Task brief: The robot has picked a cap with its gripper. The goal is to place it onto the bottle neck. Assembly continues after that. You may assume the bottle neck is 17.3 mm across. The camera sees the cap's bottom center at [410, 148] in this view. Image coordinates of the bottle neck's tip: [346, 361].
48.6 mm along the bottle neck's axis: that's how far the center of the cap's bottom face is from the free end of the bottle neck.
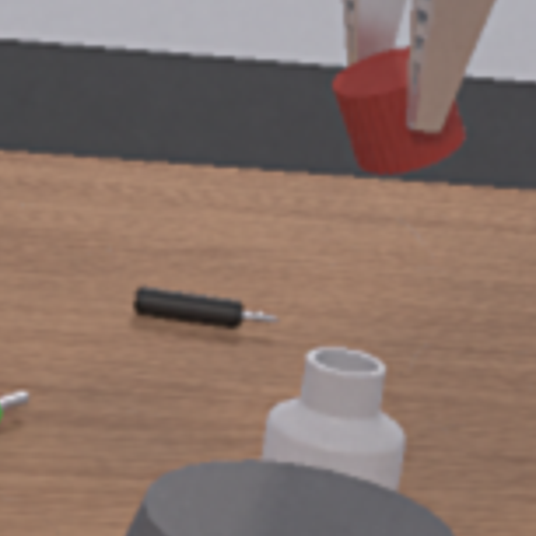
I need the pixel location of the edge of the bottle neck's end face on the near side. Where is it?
[344, 374]
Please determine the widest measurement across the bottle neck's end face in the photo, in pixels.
80
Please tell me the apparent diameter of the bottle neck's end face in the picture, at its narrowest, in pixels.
25
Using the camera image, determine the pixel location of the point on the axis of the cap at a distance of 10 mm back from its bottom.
[398, 106]
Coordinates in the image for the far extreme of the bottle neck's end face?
[348, 349]
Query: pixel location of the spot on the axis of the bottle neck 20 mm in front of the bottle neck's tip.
[359, 274]
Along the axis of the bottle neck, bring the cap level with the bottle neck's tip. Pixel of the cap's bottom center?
[378, 361]
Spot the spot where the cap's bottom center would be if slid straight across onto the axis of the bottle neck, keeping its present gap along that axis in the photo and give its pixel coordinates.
[378, 147]
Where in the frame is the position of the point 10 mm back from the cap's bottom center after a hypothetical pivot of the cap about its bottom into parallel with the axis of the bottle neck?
[417, 103]
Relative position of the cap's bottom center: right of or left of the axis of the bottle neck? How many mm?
6.8 mm right
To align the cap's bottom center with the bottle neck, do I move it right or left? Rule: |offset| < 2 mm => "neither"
left
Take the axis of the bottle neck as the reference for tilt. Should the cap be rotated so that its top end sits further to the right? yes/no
yes
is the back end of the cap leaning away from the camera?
no
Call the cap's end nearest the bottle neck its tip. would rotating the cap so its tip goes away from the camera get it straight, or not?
no
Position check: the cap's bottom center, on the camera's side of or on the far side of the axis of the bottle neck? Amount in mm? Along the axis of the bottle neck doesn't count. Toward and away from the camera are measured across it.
Can't tell exactly from this view: probably between 1.0 mm to the far side and 12.0 mm to the far side. I'd look again from closer, or from another side.
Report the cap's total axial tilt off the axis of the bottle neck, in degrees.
26
